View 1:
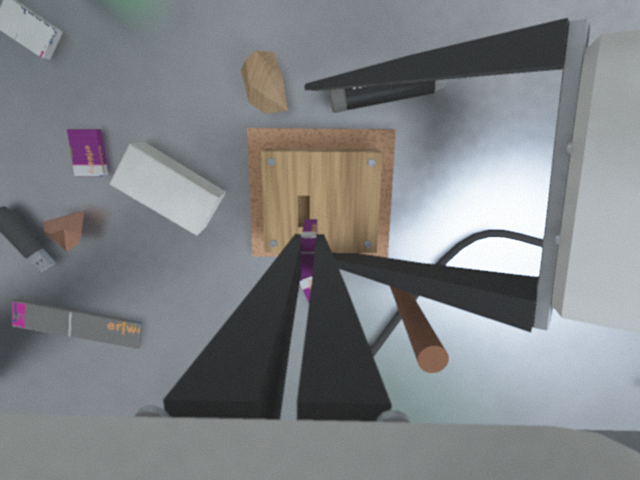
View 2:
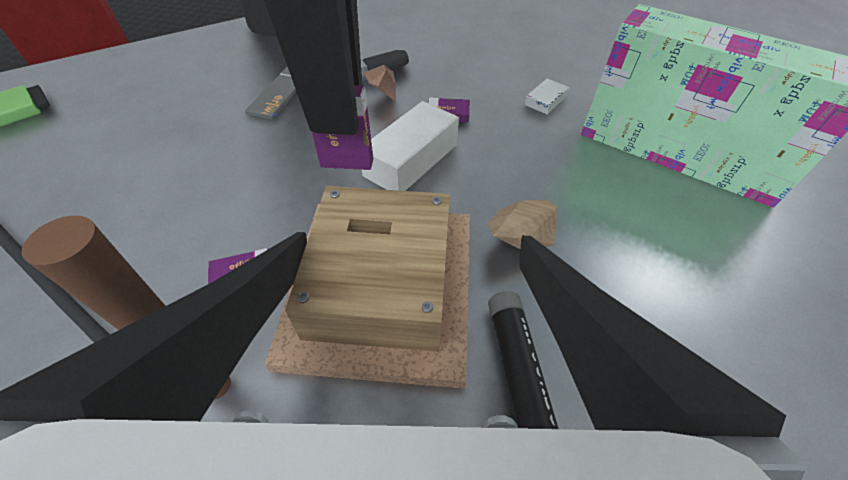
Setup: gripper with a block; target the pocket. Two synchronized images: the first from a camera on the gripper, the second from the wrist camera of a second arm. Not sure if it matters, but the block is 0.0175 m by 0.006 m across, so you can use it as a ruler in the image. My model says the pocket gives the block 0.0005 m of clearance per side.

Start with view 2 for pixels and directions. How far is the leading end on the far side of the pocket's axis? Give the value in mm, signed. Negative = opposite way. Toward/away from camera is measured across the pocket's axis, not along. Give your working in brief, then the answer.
View 2: leading end at (347, 163), pocket at (369, 226)
View 1: leading end at (311, 236), pocket at (303, 211)
Let g be the gap along the axis, d the offset away from view 2's camera, and s the offset to the right in view 2
s ≈ -4.6 mm
In view 2 it looks 22.6 mm out along the axis: 0.66 g + 0.75 d + 0.01 s = 22.6
In view 1 it looks 5.5 mm across the axis (right is positive): -0.9 d - 0.43 s = 5.5
Solving: g = 38.8 mm, d = -3.9 mm
Answer: -3.9
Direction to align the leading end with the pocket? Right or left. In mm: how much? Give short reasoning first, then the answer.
Leading end at (347, 163), pocket at (369, 226)
Gap along the axis ≈ 38.9 mm
Pushed straight in, it lands at (360, 235)
Its miss has a component of 10.9 px left
Scale that way ≈ 2.39 px/mm
Offset = 10.9 / 2.39 = 4.6 mm
Answer: right, 4.6 mm
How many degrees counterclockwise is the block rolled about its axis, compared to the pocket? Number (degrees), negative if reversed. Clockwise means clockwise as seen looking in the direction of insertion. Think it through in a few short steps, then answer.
Across its leading end, its midline runs from (322, 162) to (372, 165)
Matched to the pocket, that would run from (322, 162) to (372, 165)
So it's rolled about 0°
Answer: 0
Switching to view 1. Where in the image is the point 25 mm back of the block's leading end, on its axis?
(308, 254)
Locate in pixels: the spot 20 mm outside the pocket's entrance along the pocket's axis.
(302, 220)
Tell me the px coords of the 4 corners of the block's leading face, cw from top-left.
(304, 218), (317, 219), (317, 254), (304, 254)
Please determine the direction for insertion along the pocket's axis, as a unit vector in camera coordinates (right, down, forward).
[0.00, -0.29, 0.96]
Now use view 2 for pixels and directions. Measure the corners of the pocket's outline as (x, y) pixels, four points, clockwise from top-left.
(349, 219), (392, 221), (390, 234), (346, 231)
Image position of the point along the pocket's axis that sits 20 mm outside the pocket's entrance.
(364, 193)
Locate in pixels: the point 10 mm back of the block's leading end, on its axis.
(343, 139)
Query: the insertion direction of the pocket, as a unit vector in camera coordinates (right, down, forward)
[-0.01, 0.63, 0.78]
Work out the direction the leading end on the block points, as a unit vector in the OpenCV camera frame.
[0.00, 0.64, 0.77]
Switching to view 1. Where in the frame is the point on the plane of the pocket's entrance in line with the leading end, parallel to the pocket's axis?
(312, 217)
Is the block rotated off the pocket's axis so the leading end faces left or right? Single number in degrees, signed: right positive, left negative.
1
